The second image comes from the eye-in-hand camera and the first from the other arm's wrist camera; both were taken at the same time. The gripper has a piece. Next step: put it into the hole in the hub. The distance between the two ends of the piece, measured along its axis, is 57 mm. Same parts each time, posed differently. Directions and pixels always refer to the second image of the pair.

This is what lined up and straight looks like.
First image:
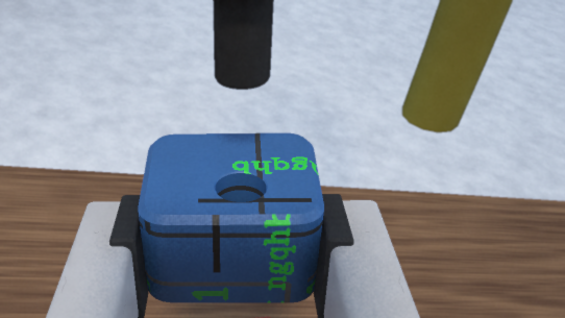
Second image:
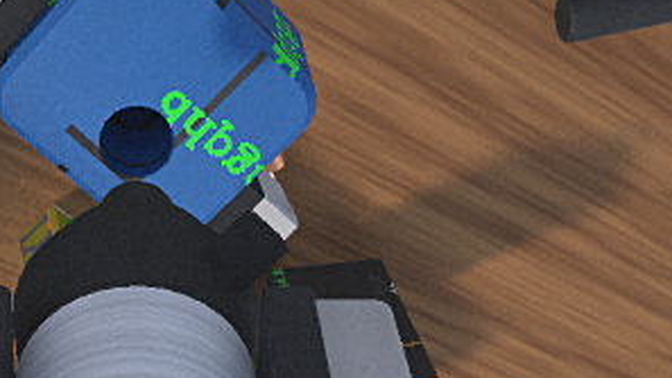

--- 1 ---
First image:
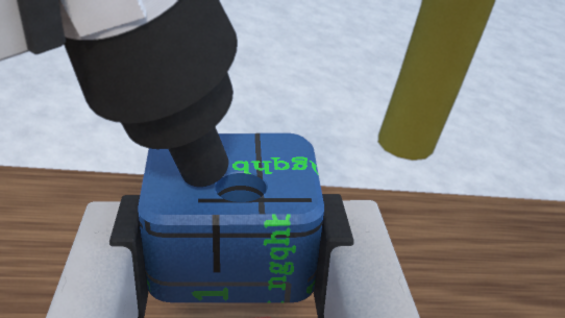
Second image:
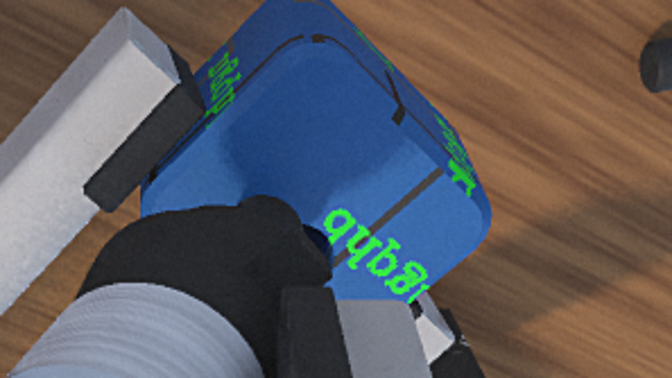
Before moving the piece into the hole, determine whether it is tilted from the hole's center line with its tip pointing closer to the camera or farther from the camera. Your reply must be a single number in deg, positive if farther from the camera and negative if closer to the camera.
6

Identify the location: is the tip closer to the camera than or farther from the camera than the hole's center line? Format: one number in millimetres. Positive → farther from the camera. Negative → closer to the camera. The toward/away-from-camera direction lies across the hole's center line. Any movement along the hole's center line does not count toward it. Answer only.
-6

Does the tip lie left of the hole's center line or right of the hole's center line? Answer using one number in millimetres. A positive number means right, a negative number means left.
-3

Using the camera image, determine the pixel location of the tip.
(266, 231)

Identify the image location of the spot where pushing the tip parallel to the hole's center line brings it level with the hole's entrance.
(264, 219)
